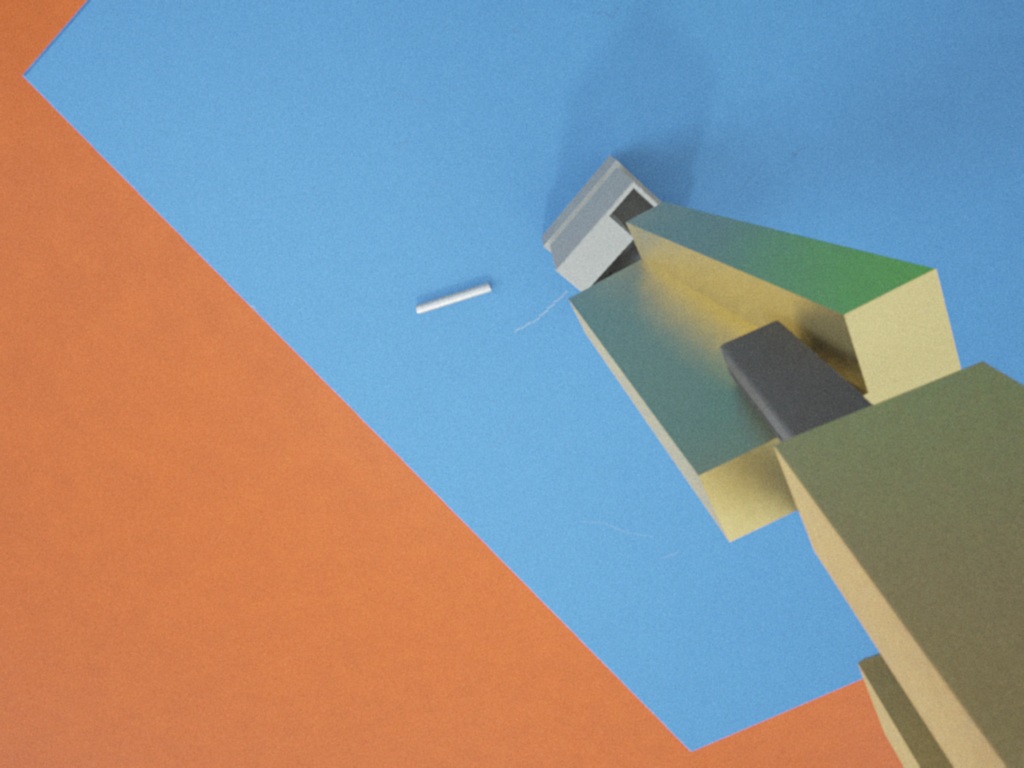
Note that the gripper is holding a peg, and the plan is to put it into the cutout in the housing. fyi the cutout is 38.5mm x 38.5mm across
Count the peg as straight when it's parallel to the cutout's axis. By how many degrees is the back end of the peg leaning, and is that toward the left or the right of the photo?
5°, toward the right.

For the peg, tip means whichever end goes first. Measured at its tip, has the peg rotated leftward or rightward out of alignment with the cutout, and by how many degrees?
Leftward, 5°

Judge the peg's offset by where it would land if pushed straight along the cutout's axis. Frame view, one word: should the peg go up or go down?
down

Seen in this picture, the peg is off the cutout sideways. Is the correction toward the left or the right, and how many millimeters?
Toward the right, 8 mm

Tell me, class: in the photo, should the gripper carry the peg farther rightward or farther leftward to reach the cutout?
It should carry it farther rightward.

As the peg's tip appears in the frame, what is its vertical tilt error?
Tip tilted down

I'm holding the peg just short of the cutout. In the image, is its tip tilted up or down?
Down

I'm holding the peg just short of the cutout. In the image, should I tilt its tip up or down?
Up

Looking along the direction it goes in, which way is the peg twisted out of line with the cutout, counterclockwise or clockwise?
It's twisted 23° clockwise out of line.
